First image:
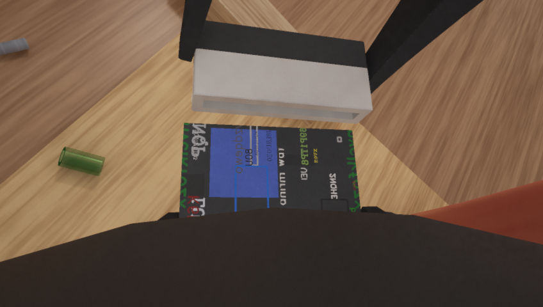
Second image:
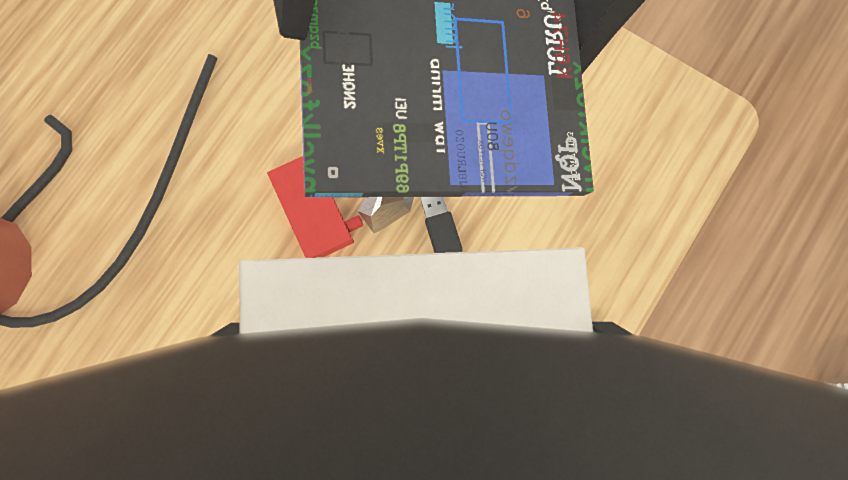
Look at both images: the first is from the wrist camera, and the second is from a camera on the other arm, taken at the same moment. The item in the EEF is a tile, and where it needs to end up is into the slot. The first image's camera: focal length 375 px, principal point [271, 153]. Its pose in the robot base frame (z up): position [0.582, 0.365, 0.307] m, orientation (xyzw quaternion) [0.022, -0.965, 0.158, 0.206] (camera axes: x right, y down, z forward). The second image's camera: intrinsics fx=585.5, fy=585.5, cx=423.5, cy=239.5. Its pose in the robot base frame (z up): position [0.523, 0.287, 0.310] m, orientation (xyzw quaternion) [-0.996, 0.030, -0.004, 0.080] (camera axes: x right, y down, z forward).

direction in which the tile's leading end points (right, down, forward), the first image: [-0.03, -0.94, 0.33]
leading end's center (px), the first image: [270, 128]
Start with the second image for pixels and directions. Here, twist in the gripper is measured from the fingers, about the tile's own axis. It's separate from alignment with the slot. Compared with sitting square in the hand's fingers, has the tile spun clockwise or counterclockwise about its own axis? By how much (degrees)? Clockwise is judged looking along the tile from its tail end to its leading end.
clockwise, 11°
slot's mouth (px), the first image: [283, 110]
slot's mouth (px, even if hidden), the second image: [415, 257]
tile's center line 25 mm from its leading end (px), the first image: [272, 197]
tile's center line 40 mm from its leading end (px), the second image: [443, 10]
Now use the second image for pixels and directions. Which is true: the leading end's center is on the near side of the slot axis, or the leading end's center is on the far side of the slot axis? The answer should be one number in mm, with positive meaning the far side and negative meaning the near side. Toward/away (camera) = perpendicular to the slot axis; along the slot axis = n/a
-6.3
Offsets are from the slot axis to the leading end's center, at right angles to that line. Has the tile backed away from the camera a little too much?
No
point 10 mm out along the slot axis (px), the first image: [284, 134]
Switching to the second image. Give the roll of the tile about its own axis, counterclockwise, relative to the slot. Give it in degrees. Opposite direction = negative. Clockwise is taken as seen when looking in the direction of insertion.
4
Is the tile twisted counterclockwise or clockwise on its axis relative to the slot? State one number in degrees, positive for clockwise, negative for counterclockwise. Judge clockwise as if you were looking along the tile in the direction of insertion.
-4
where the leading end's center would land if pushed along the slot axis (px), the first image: [269, 99]
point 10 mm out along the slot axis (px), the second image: [413, 211]
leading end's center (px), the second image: [455, 194]
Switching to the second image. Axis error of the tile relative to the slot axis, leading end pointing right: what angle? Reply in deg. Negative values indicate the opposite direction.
0
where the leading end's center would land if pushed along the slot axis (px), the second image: [459, 251]
